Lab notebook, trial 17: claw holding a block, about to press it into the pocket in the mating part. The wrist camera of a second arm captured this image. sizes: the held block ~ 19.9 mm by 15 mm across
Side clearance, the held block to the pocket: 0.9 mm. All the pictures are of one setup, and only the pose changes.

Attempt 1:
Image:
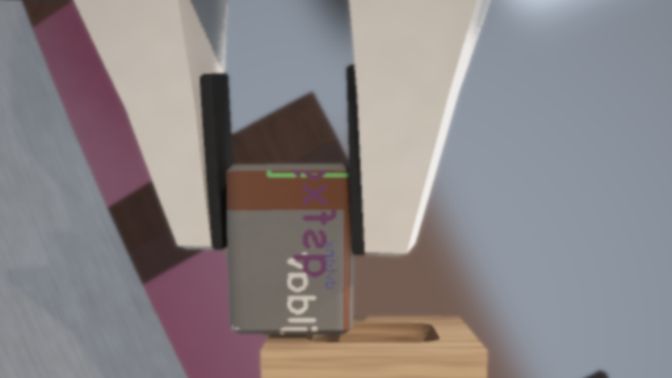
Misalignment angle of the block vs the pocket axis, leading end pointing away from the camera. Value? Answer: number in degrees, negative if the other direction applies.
+2
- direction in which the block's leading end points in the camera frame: [-0.01, 0.97, 0.25]

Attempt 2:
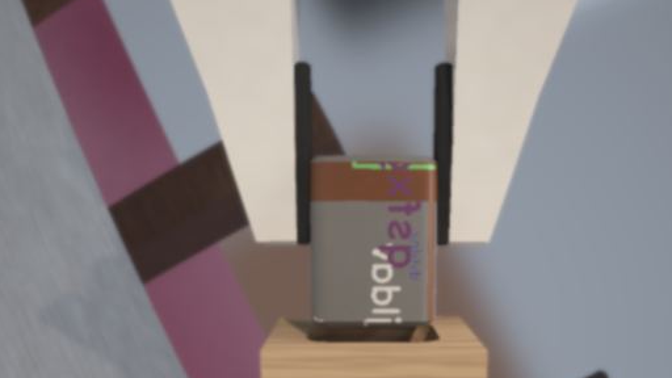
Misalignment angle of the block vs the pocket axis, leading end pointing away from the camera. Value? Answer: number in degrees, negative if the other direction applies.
0
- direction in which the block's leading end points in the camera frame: [0.00, 0.98, 0.21]

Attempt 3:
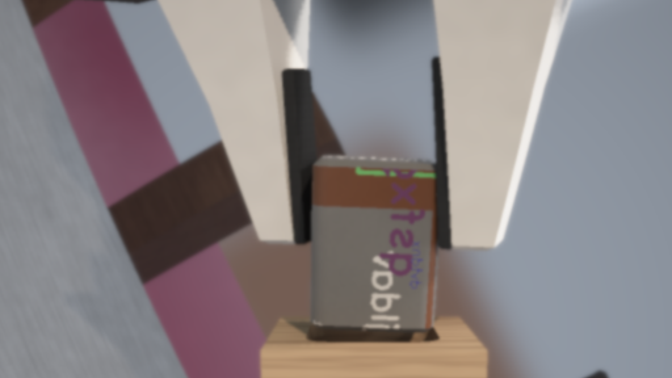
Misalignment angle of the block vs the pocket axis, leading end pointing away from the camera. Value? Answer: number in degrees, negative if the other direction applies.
+6
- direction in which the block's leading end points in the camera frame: [-0.03, 0.95, 0.31]

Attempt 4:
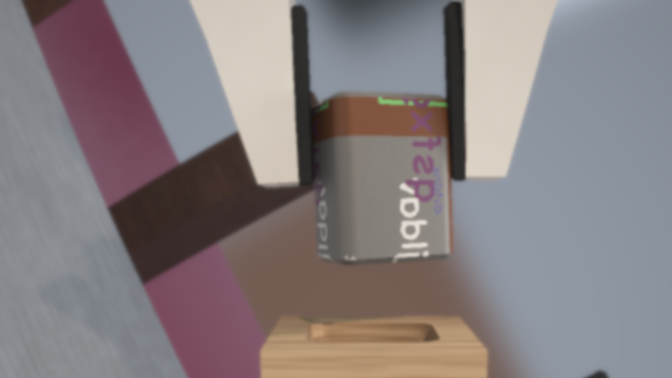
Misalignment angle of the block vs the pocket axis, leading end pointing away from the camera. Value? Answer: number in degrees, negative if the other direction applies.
-1
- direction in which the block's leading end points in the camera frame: [0.04, 0.98, 0.19]

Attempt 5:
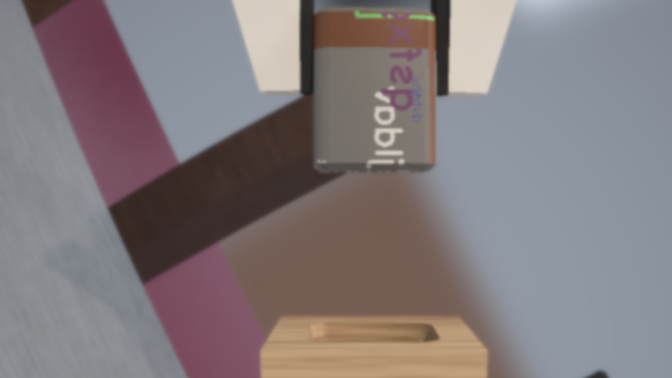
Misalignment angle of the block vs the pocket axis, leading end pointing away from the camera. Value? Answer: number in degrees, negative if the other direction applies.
0
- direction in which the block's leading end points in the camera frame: [0.00, 0.98, 0.20]

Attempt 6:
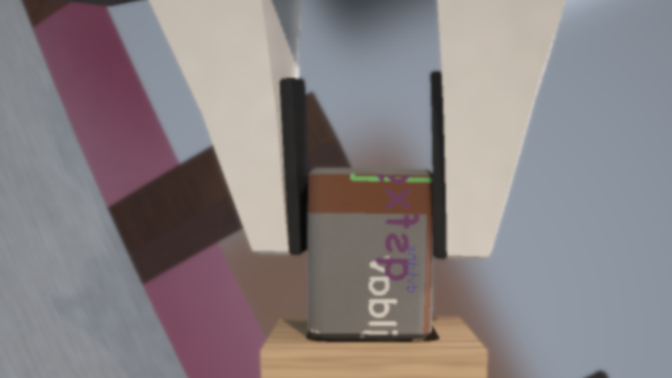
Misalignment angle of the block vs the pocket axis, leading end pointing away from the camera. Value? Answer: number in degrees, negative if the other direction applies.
0
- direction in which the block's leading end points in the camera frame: [-0.01, 0.98, 0.21]

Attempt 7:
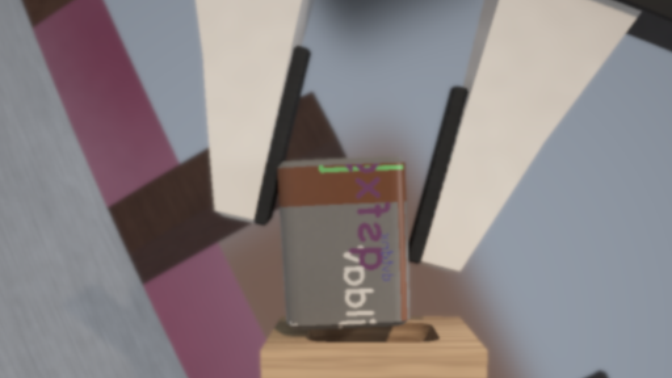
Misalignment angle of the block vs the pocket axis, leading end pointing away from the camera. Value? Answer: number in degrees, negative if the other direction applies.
+3
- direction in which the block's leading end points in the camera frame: [0.04, 0.97, 0.26]

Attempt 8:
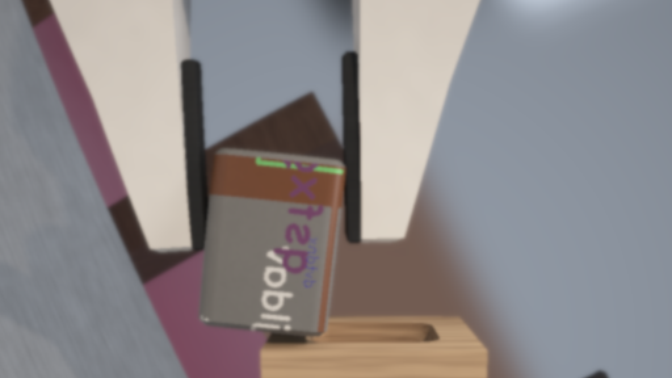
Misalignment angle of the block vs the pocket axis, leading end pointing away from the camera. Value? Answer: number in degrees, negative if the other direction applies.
-1
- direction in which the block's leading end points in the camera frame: [-0.12, 0.97, 0.19]
